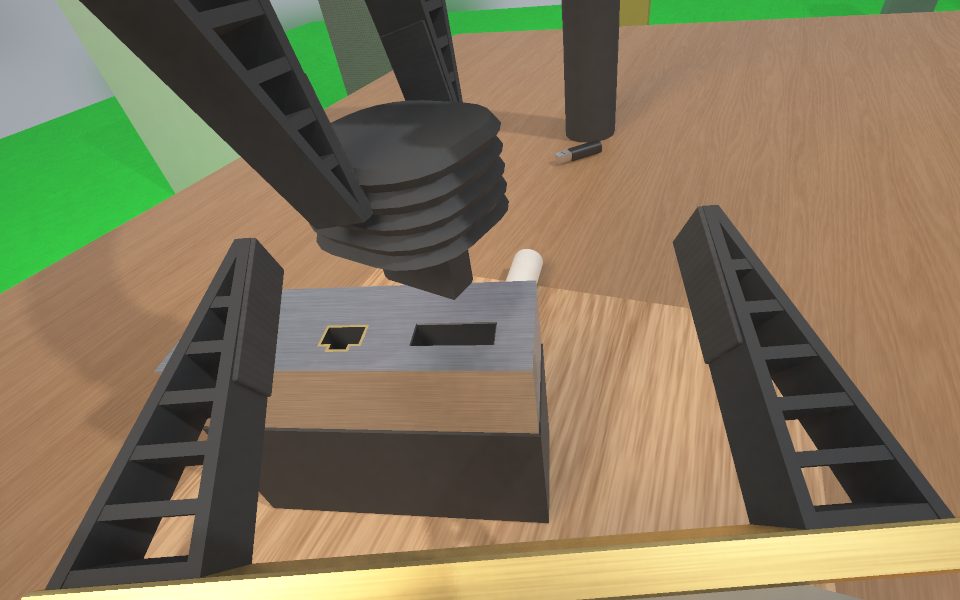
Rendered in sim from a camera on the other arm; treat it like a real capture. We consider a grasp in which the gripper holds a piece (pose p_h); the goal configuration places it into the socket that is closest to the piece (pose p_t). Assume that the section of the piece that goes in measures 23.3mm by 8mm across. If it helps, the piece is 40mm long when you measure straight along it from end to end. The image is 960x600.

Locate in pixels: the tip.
[428, 281]
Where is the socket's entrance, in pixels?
[453, 333]
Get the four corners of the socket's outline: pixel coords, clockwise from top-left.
[417, 324], [495, 322], [493, 344], [410, 345]
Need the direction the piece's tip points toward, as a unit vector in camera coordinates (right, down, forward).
[0.13, 0.78, 0.62]
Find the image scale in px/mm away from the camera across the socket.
2.4
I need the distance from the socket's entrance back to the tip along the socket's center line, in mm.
19.9
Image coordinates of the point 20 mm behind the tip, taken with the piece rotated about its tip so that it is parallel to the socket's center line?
[411, 215]
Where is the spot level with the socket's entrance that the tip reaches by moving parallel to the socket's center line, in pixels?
[443, 334]
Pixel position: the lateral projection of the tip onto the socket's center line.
[440, 280]
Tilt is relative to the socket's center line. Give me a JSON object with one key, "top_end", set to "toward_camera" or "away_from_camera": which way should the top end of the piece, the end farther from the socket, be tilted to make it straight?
{"top_end": "toward_camera"}
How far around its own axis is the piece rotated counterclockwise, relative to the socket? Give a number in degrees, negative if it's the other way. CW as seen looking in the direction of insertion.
-26
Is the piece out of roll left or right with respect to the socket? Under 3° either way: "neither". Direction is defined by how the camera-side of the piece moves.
left
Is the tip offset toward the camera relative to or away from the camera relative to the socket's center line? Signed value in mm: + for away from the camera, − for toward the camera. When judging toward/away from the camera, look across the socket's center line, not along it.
0.7
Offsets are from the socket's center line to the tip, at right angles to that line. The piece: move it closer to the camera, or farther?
Closer
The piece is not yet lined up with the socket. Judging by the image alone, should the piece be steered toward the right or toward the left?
Toward the right
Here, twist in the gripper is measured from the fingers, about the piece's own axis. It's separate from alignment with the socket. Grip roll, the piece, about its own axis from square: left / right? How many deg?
11° left
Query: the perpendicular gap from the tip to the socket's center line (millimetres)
3.1
